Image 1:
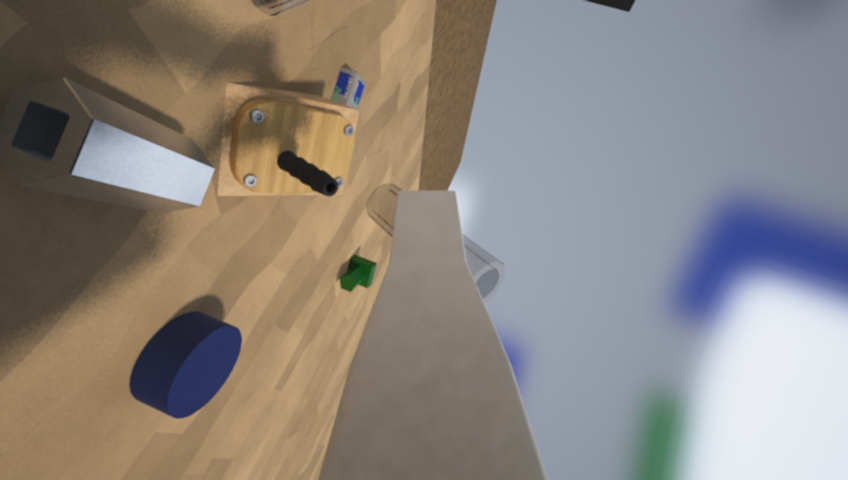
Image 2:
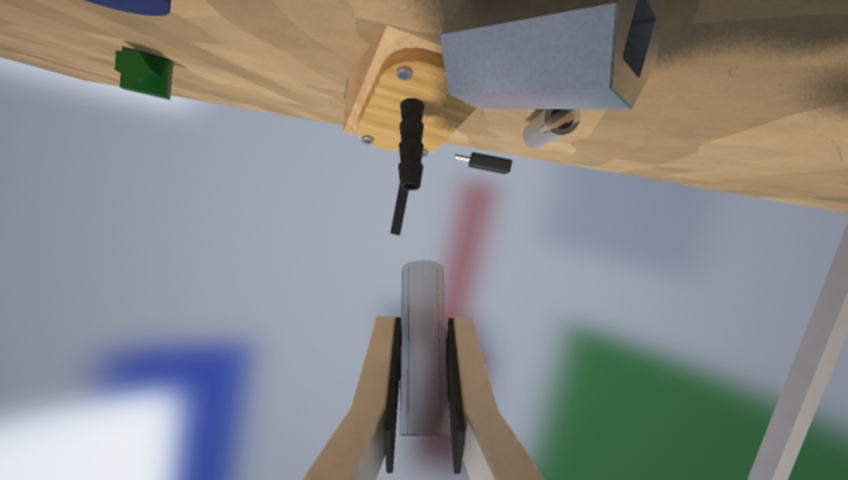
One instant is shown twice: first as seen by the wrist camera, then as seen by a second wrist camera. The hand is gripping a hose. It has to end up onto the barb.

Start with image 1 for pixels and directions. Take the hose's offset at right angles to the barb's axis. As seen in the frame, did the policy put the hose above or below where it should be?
Above

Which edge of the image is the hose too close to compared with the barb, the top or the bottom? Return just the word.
top

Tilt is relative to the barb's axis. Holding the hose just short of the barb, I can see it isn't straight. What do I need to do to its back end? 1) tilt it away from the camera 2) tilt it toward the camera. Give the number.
1

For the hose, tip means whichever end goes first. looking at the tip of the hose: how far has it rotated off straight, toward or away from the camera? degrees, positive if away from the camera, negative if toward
+8°

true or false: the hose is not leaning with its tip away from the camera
false

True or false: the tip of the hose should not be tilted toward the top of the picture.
True

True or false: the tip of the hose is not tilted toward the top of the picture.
False
